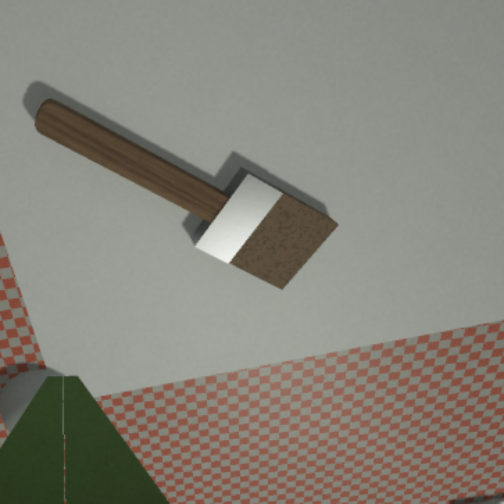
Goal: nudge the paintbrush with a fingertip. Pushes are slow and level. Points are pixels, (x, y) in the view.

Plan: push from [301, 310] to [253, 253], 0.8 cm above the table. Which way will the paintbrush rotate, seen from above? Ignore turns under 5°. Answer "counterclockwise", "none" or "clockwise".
none
